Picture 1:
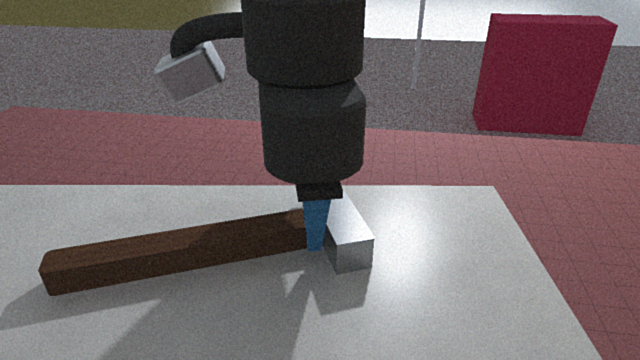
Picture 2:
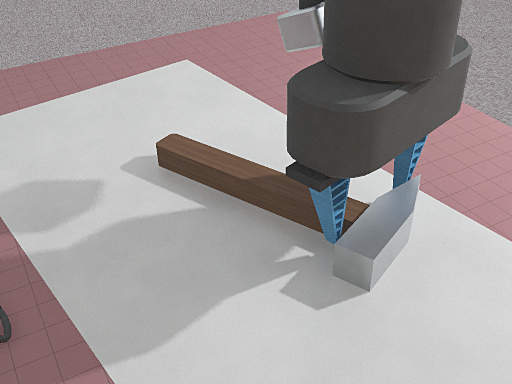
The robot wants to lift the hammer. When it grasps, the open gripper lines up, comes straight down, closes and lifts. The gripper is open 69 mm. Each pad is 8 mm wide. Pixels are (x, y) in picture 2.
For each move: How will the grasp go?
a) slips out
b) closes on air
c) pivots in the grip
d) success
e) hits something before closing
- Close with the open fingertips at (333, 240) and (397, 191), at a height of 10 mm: d
